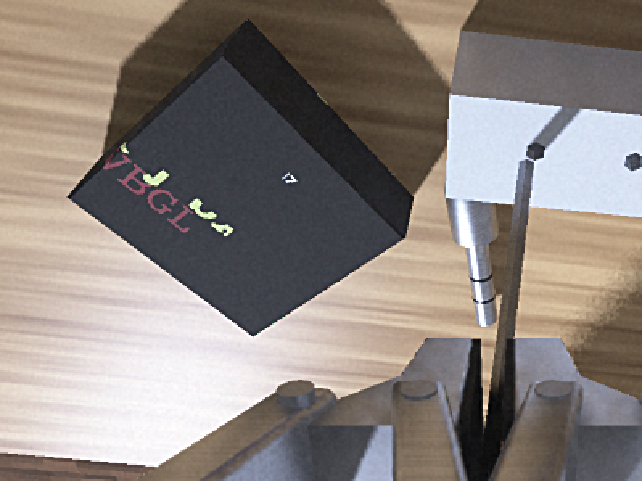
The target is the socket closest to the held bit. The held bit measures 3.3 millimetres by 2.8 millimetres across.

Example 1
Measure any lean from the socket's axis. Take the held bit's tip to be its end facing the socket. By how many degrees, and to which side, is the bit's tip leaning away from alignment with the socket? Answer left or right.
6 degrees, right
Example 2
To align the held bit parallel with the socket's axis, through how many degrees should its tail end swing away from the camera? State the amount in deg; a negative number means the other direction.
-16
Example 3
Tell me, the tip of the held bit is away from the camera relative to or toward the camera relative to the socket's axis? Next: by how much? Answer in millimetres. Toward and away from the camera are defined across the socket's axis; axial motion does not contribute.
Away, 2 mm
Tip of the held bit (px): x=526, y=164
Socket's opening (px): x=535, y=151
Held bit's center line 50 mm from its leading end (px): x=498, y=391
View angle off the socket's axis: 28 deg
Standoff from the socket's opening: 2 mm
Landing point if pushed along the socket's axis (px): x=526, y=160
